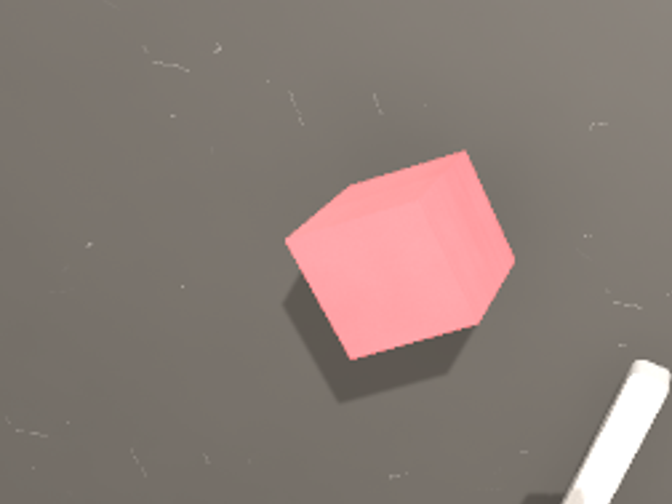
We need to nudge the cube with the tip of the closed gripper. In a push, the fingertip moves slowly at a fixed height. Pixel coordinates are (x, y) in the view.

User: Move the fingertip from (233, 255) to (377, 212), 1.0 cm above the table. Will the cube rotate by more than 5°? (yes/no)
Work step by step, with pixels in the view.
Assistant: In the view, it goes mostly right.
The center of mass is at (410, 251). Projected to the push's height, it's at (422, 237).
The push's line passes above the center of mass.
Pushing right, above the center of mass, turns it clockwise.
Answer: yes
